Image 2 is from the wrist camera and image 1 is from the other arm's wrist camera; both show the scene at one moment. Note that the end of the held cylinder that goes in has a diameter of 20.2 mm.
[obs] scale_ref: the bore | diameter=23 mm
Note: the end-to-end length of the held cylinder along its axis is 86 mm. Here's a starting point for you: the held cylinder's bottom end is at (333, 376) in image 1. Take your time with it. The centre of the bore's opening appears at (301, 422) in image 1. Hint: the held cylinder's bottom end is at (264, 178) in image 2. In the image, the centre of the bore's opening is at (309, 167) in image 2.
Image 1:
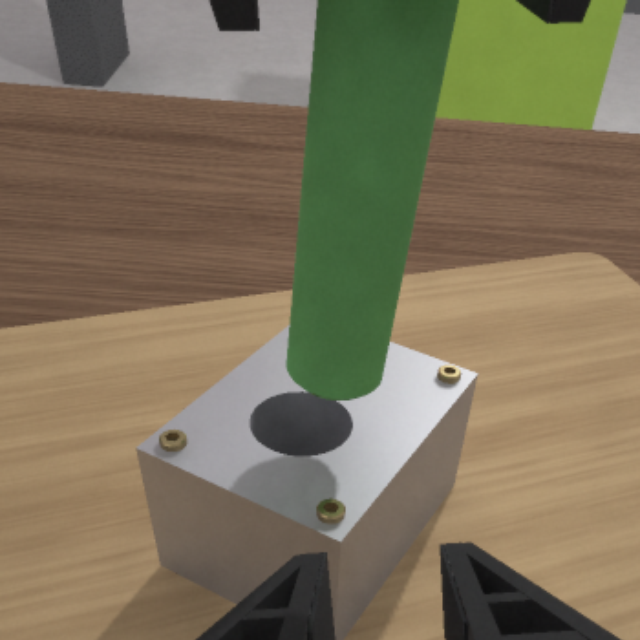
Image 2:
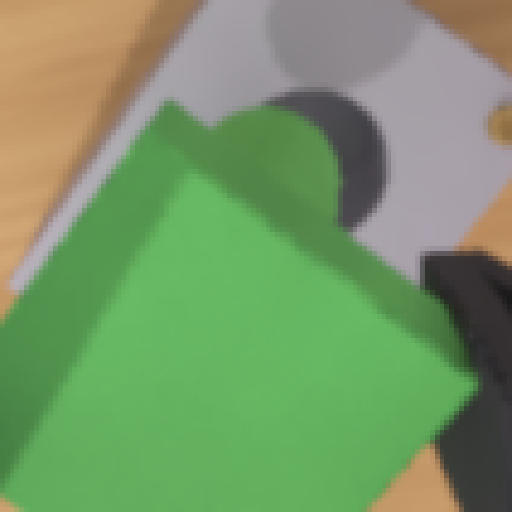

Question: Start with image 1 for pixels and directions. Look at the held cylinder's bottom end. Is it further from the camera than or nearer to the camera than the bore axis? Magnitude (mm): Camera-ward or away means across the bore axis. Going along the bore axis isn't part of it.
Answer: Nearer, 0.8 mm
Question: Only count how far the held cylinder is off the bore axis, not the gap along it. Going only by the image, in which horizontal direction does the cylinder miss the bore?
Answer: Rightward
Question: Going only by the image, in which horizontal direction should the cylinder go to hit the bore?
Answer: Leftward
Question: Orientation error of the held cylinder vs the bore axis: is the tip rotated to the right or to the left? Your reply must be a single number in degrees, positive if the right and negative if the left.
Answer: -4.8
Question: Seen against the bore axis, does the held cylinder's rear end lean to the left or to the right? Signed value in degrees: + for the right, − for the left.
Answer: 4.8
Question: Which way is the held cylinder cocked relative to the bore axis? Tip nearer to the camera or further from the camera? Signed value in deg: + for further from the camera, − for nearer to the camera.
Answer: 0.6
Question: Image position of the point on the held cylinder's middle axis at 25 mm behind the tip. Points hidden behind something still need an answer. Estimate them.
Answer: (349, 264)
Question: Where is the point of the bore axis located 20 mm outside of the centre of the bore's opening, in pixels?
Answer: (301, 344)
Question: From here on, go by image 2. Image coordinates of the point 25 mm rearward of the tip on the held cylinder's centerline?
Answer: (250, 222)
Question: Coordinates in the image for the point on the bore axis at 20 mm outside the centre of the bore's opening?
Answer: (316, 201)
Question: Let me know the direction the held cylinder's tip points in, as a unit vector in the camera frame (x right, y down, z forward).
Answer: [0.14, -0.27, 0.95]
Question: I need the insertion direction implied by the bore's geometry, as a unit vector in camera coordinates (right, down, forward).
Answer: [0.06, -0.29, 0.96]
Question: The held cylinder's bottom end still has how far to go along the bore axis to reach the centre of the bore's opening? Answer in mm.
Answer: 13.0 mm
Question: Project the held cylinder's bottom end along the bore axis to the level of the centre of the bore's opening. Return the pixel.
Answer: (263, 157)
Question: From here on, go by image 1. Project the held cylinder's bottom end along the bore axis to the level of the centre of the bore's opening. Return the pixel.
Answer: (331, 425)
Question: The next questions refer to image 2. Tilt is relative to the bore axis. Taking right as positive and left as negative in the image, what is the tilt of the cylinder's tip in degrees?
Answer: 4.8°
